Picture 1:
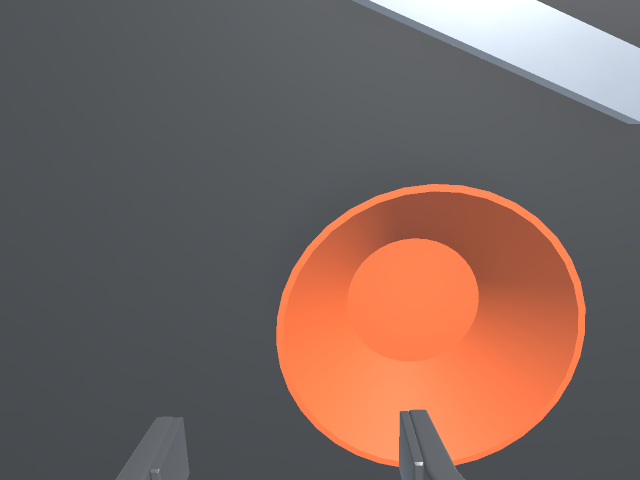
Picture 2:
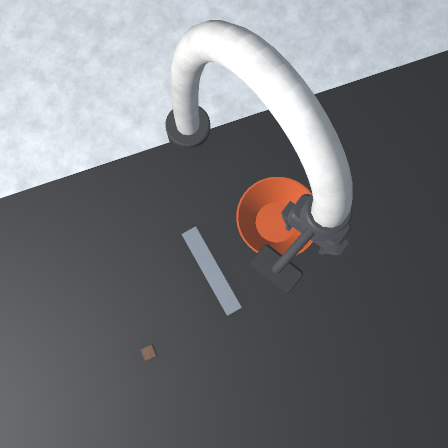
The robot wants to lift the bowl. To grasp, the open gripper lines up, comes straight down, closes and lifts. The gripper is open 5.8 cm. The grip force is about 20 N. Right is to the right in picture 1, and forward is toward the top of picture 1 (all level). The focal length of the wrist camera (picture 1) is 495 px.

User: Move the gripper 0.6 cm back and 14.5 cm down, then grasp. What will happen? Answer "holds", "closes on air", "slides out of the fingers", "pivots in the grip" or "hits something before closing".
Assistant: pivots in the grip

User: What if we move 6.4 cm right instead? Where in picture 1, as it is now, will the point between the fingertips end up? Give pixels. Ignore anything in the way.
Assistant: [526, 441]

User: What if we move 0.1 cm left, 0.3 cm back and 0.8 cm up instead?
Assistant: [287, 471]
